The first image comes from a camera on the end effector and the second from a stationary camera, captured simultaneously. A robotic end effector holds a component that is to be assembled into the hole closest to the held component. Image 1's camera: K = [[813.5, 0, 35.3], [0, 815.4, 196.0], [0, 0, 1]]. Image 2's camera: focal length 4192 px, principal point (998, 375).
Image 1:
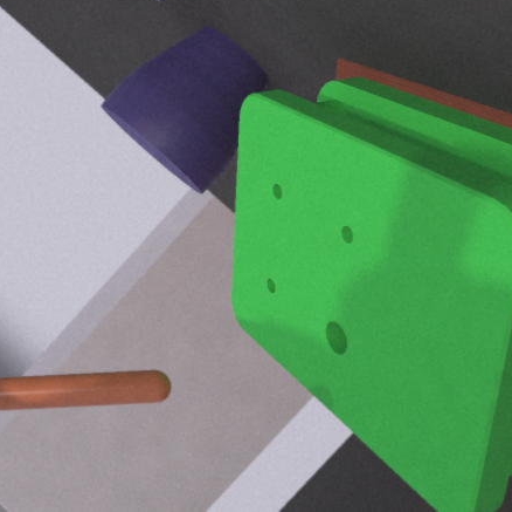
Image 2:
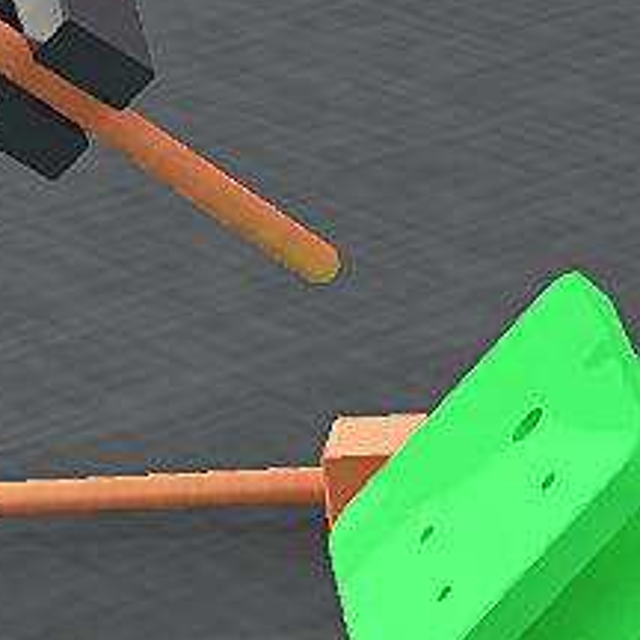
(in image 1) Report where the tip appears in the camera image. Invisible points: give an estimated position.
(170, 385)

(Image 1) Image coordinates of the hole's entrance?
(336, 337)

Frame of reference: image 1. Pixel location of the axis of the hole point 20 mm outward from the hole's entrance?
(215, 369)

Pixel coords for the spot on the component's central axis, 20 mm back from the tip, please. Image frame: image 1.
(23, 392)

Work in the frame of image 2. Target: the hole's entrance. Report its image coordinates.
(527, 424)

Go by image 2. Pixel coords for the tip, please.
(332, 272)

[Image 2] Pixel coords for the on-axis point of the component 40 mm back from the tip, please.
(61, 87)

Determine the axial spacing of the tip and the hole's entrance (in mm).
27.9 mm

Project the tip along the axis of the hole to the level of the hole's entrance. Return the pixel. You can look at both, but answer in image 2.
(520, 423)

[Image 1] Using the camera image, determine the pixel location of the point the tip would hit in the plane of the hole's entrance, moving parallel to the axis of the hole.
(345, 340)

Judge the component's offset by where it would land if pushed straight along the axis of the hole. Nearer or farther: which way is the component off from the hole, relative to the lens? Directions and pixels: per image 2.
Farther

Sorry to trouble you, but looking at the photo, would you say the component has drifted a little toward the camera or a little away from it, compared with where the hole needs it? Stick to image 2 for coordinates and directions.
away

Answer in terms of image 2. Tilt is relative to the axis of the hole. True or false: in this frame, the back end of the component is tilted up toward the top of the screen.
False

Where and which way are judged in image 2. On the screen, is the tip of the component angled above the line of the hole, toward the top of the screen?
Yes

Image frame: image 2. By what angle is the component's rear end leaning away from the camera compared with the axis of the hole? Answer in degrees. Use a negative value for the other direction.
-17

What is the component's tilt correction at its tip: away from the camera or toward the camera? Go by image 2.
The tip needs 17° toward the camera.
